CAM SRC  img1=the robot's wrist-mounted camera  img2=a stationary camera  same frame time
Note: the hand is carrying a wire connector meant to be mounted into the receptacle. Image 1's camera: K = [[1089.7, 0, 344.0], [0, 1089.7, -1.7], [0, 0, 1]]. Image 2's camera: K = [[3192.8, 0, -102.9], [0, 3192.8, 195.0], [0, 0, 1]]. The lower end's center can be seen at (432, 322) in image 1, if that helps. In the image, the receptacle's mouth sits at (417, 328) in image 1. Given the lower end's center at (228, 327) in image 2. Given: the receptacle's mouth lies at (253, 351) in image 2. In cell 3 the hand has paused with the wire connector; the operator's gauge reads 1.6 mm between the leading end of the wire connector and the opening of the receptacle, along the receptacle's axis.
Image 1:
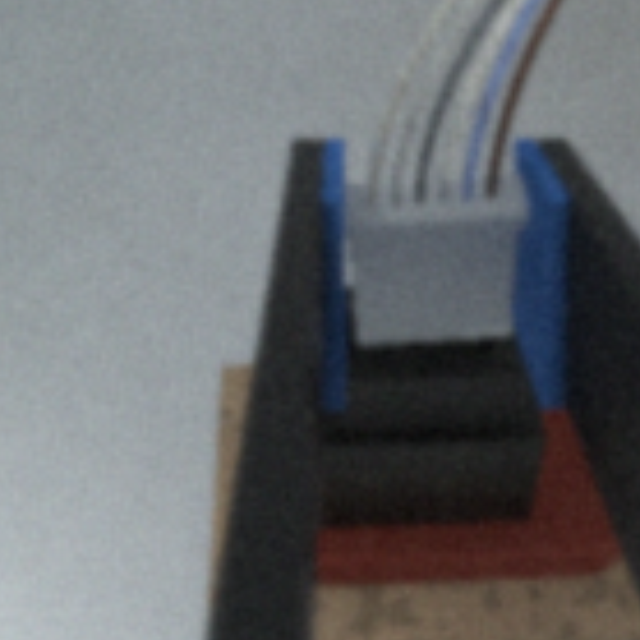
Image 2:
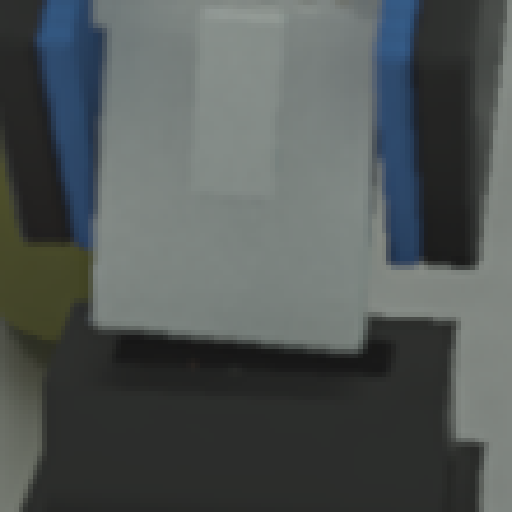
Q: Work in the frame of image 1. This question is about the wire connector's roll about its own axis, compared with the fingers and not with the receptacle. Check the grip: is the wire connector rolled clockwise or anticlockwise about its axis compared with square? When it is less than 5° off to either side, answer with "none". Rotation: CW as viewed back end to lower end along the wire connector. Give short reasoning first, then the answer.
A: Across its lower end, its midline runs from (356, 327) to (507, 318)
Square in the fingers, that would run from (356, 325) to (507, 320)
So it's rolled about 2° anticlockwise
So: none
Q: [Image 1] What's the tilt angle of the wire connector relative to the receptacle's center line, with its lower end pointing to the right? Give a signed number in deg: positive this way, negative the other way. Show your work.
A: Lower end at (432, 322)
20 mm back along its center line: (431, 218)
If it were straight, that would be at (441, 209)
The difference has a component of 8.4 px to the left
At about 9.31 px/mm, that's 8.4 / 9.31 = 0.9 mm
Its back end leans asin(0.9 / 20) = 3° that way, so its lower end points to the right
So: +3
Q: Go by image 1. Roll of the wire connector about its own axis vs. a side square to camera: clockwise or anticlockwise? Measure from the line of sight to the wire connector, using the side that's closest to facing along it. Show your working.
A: Across its lower end, its midline runs from (356, 327) to (507, 318)
Square to the camera, that would run from (356, 321) to (507, 324)
So it's rolled about 6° anticlockwise
So: Anticlockwise
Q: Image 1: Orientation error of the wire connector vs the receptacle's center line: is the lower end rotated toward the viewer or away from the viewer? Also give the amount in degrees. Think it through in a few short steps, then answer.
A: Lower end at (432, 322)
20 mm back along its center line: (431, 218)
If it were straight, that would be at (441, 209)
The difference has a component of 9.6 px toward the viewer
At about 7.05 px/mm, that's 9.6 / 7.05 = 1.4 mm
Its back end leans asin(1.4 / 20) = 4° that way, so its lower end points away from the viewer
So: 4° away
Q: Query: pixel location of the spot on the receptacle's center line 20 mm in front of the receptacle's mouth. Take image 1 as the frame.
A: (424, 217)
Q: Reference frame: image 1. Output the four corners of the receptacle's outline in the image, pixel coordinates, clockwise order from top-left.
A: (338, 311), (490, 307), (497, 346), (340, 351)
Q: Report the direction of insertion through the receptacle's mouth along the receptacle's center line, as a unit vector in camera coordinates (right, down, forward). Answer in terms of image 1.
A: [0.00, 0.79, 0.61]
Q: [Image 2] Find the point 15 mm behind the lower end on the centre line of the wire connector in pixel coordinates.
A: (241, 116)
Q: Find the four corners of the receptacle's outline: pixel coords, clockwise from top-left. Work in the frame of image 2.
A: (121, 327), (395, 340), (389, 377), (109, 362)
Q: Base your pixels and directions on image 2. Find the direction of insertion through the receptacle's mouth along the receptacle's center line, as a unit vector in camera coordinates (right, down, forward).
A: [0.04, 0.92, 0.38]
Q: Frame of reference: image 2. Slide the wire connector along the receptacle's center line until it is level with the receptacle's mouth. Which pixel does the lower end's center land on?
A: (228, 348)
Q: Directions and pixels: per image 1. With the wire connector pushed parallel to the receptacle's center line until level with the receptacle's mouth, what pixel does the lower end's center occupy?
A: (431, 330)
